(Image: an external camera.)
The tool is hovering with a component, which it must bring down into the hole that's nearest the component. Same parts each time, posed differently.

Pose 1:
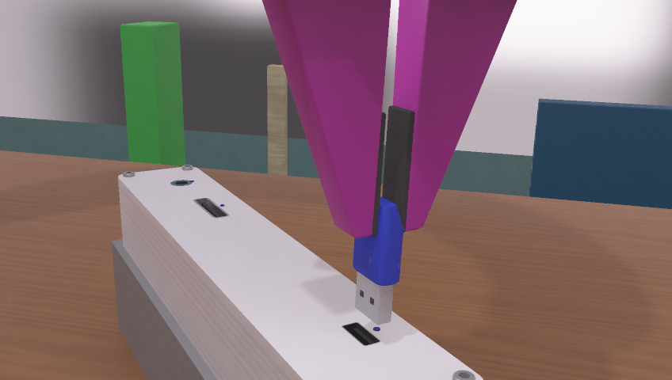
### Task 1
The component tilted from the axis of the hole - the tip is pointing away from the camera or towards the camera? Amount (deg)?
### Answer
towards, 1°
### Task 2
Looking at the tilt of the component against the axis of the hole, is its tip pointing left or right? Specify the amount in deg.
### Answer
left, 2°
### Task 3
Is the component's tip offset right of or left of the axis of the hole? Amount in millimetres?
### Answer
right, 3 mm
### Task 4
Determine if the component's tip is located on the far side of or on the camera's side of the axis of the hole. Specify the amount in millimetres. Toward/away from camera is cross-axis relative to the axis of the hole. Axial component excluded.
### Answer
camera's side, 4 mm
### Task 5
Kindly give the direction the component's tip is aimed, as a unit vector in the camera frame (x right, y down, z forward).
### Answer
[-0.05, 0.96, 0.27]

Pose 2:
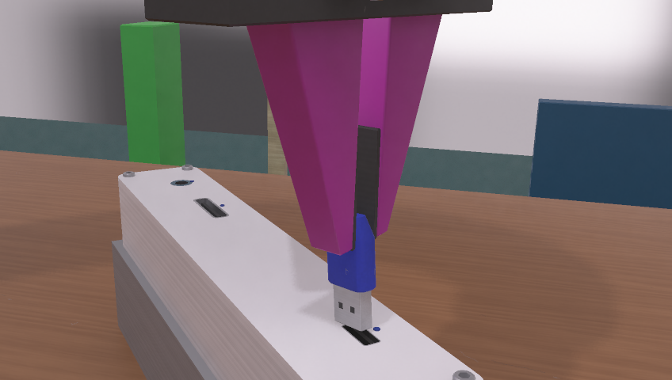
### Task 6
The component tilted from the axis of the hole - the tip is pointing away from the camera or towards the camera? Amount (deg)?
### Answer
towards, 6°
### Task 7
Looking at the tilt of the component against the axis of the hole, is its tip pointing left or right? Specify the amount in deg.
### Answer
right, 4°
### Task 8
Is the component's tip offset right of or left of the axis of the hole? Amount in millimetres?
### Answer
left, 2 mm
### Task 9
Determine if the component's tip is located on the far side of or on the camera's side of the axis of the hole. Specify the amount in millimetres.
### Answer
far side, 4 mm
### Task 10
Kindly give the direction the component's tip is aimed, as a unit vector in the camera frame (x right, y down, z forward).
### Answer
[0.04, 0.98, 0.19]

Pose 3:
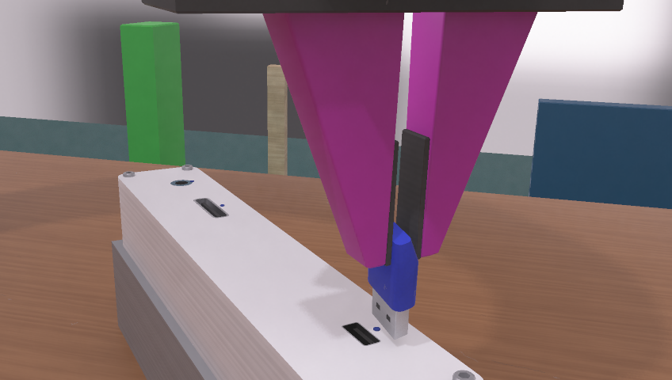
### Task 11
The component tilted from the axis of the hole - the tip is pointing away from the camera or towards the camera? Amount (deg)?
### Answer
away, 18°
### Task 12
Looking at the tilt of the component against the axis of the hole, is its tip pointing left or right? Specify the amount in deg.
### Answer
0°
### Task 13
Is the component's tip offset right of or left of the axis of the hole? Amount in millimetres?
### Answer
right, 8 mm
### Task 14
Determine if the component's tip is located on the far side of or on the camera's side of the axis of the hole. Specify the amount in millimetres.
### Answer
camera's side, 2 mm
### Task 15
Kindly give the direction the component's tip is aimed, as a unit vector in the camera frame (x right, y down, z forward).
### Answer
[0.01, 0.82, 0.57]

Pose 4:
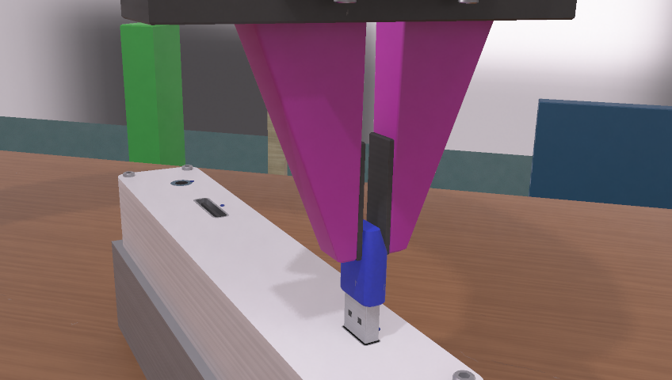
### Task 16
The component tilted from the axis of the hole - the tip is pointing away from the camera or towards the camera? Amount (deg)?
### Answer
0°
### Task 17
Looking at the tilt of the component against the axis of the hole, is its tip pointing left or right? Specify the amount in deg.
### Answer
0°
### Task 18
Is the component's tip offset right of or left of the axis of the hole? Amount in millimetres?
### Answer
0 mm
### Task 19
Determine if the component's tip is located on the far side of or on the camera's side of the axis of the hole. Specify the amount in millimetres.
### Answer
0 mm
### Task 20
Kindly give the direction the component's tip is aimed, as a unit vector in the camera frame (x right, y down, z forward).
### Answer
[-0.02, 0.96, 0.29]

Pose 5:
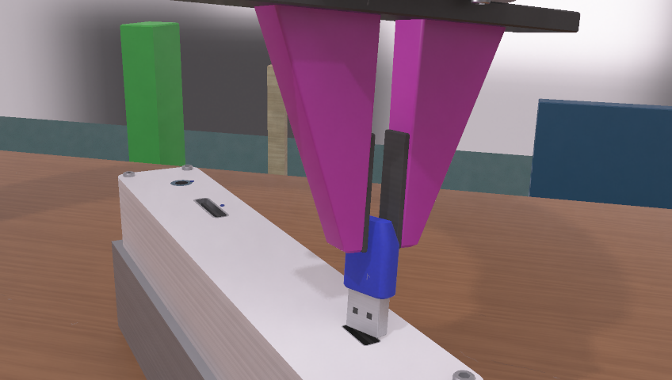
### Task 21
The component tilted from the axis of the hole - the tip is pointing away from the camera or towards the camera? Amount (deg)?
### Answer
towards, 6°
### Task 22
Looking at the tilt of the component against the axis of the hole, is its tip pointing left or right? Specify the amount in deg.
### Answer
left, 2°
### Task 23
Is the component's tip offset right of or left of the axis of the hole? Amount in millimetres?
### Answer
right, 1 mm
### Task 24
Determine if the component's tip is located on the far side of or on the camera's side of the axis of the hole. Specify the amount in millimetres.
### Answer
far side, 1 mm
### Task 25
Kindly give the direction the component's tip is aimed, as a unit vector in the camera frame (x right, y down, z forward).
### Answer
[-0.06, 0.98, 0.19]

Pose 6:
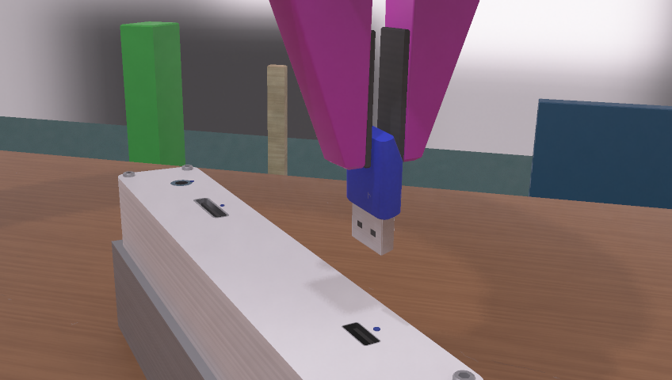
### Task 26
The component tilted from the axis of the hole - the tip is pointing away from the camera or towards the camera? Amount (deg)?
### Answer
away, 14°
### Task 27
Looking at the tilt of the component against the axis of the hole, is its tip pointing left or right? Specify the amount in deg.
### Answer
right, 1°
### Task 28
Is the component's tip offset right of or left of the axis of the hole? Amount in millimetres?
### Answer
right, 2 mm
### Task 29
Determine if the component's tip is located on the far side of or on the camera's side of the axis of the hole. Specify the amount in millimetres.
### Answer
camera's side, 4 mm
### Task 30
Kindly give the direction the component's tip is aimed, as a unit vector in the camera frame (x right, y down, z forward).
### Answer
[0.01, 0.86, 0.51]
